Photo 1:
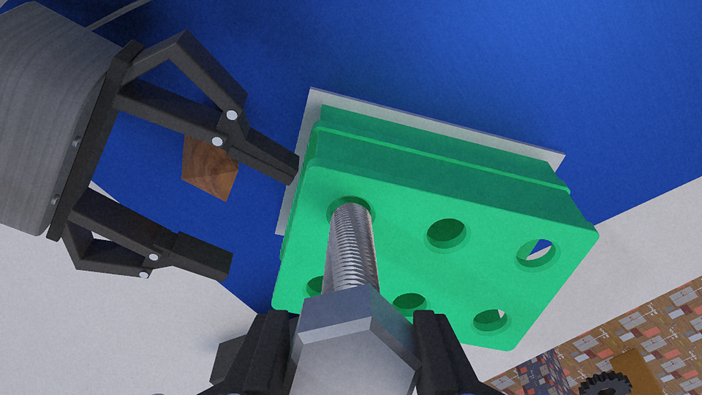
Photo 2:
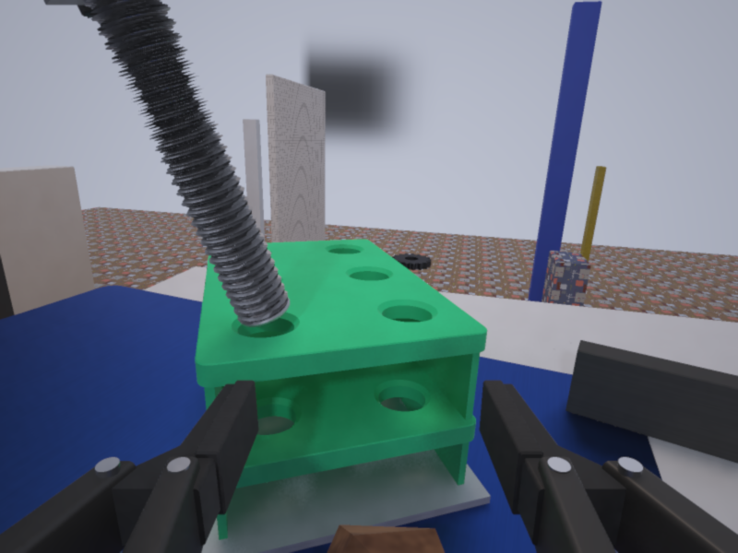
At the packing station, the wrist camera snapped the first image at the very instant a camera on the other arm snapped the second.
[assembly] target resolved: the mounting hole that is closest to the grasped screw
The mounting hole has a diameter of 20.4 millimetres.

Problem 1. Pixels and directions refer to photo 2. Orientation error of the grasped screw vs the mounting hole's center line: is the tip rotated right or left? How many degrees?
Right, 18°
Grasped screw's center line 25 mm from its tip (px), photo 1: [350, 239]
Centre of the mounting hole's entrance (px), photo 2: [266, 323]
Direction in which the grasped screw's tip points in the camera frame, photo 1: [0.00, -0.28, 0.96]
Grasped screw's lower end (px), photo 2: [265, 311]
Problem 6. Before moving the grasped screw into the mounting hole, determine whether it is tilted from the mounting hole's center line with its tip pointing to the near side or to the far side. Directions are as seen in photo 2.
Far side
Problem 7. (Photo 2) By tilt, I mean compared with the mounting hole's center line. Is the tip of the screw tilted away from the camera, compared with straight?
Yes
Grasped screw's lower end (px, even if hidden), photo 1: [350, 221]
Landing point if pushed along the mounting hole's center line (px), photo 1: [350, 215]
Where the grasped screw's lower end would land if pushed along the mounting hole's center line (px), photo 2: [266, 323]
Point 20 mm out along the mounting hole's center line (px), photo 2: [263, 271]
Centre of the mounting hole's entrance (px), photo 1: [350, 215]
